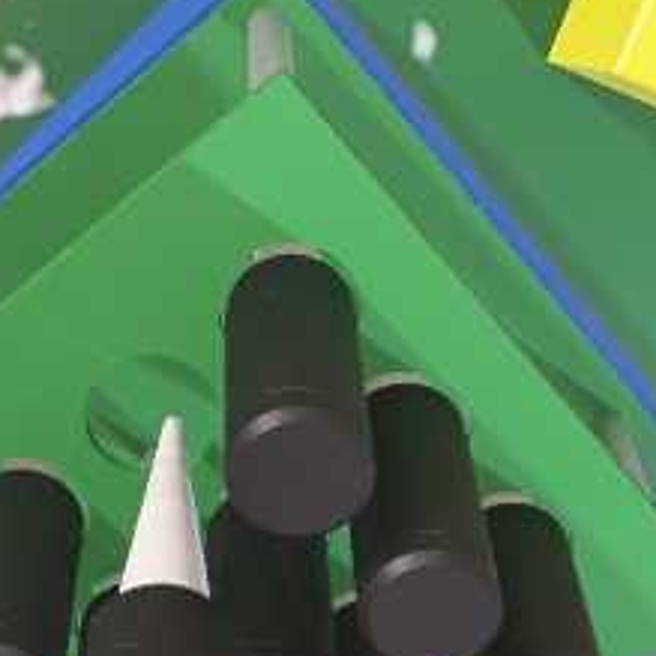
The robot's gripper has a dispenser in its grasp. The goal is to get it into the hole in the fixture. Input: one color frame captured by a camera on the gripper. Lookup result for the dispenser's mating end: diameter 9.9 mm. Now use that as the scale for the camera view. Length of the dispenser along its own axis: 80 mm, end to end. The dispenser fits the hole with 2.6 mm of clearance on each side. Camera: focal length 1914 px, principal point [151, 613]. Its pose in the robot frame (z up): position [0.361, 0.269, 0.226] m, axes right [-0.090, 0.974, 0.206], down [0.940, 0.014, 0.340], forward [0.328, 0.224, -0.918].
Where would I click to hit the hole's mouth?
[152, 417]
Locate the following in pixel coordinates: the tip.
[173, 425]
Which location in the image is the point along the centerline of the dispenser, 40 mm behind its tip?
[162, 625]
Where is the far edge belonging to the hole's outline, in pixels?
[148, 477]
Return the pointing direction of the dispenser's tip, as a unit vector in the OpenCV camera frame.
[0.03, -0.54, 0.84]
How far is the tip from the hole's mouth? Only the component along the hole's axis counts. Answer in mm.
2.0 mm
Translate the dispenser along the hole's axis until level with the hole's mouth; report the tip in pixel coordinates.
[173, 417]
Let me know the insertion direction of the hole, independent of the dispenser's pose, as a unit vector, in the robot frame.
[-0.24, 0.21, -0.95]
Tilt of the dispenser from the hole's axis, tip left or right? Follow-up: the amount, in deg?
0 degrees
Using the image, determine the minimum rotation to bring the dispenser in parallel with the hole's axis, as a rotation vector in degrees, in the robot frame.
[0, 0, 0]
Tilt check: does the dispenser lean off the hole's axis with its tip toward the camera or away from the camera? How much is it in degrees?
0 degrees
